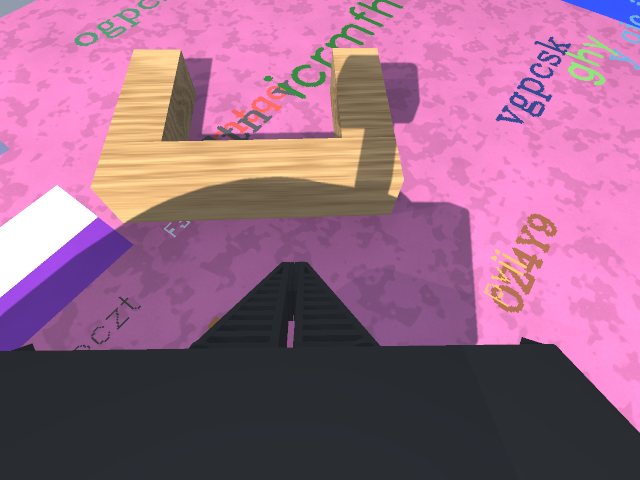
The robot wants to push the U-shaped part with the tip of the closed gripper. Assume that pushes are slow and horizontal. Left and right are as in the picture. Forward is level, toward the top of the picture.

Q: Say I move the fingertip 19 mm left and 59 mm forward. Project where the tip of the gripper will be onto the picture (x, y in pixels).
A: [258, 156]

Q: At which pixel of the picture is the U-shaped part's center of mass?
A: [257, 144]

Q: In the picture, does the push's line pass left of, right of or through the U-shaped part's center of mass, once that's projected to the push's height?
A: Through it

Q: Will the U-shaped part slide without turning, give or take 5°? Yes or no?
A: Yes

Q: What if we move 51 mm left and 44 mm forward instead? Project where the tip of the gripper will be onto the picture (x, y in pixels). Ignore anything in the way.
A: [180, 181]

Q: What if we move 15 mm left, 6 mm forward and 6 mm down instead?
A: [257, 266]
